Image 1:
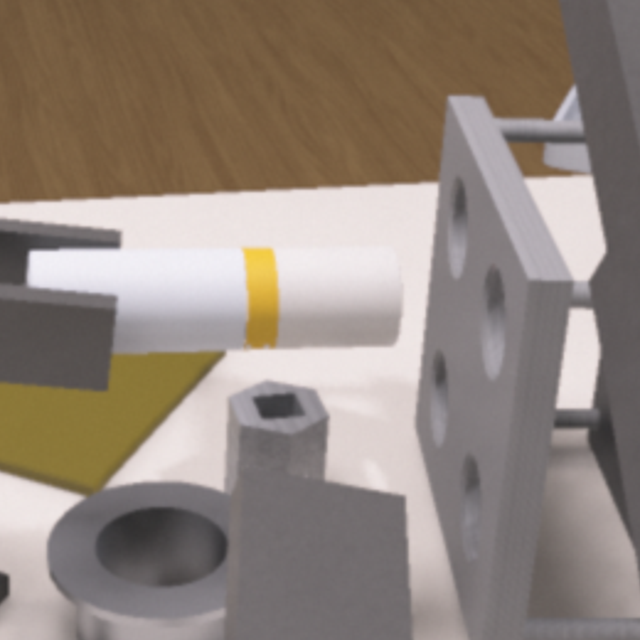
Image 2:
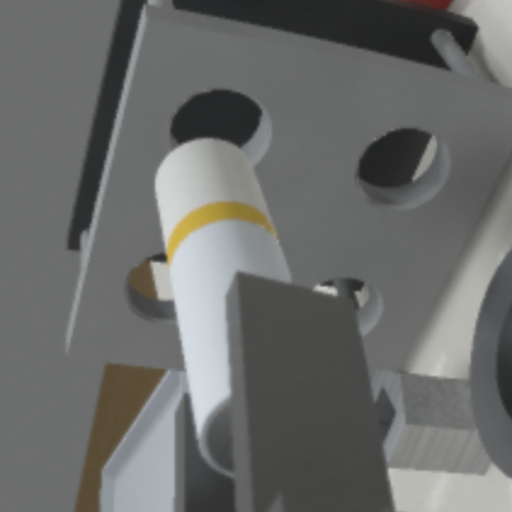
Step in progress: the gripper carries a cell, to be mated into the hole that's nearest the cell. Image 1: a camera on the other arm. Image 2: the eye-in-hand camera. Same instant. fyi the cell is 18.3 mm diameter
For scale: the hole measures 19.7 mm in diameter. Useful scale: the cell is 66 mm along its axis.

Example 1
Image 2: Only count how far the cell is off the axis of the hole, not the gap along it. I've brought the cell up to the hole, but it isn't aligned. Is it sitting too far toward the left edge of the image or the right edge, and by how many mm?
The left edge, 4.5 mm

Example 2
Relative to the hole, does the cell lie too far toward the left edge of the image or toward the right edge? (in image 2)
It lies too far toward the left edge.

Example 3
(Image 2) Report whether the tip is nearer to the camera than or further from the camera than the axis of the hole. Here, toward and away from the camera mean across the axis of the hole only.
nearer

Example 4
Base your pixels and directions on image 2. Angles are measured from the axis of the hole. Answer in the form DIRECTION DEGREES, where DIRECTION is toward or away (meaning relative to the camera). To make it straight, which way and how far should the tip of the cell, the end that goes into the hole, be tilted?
toward 3

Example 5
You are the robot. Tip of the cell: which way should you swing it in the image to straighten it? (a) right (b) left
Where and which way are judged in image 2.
a

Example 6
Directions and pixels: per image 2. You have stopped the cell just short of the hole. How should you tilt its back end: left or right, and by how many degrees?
Left, 2°
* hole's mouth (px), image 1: (492, 322)
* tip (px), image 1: (393, 296)
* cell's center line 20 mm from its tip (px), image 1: (283, 298)
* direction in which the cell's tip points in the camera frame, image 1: [0.99, -0.01, 0.16]
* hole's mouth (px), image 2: (219, 134)
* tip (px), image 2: (205, 182)
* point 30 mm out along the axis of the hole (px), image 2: (239, 221)
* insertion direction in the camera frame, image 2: [-0.09, -0.69, 0.71]
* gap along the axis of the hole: 19.0 mm
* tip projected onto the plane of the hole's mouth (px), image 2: (194, 129)
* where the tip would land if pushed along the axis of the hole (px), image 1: (495, 298)
